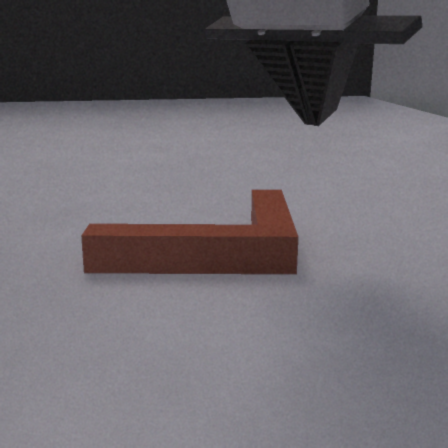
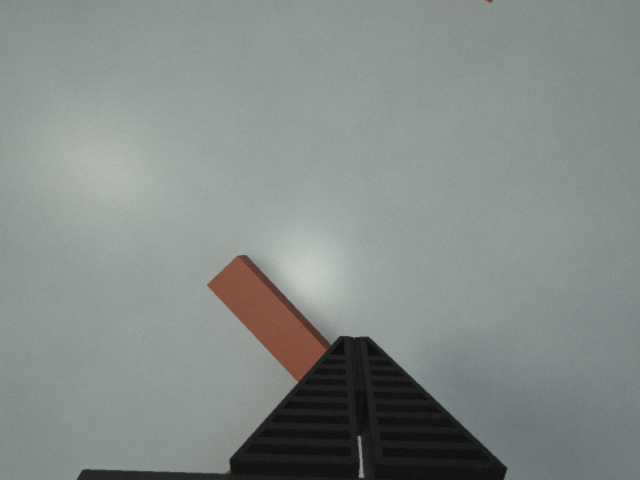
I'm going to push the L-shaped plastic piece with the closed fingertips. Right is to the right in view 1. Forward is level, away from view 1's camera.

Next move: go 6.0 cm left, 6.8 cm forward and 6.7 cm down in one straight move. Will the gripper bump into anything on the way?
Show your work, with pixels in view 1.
Path of the gripper's tip: [320, 116] to [213, 200]
Height above the table: 7.8 cm to 1.1 cm
Nothing is in the way.
Answer: No.
